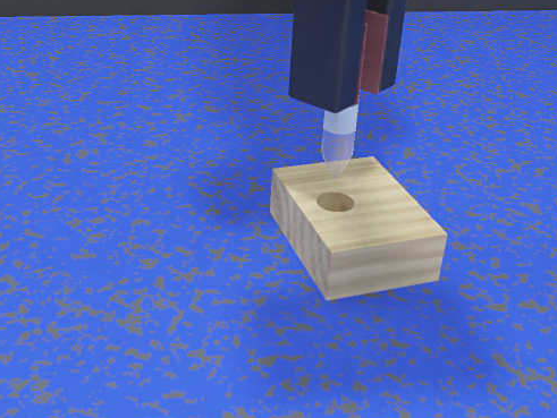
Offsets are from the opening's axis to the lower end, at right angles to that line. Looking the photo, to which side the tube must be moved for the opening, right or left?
Right
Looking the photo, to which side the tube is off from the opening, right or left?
Left
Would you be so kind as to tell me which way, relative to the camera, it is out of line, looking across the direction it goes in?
Away from the camera
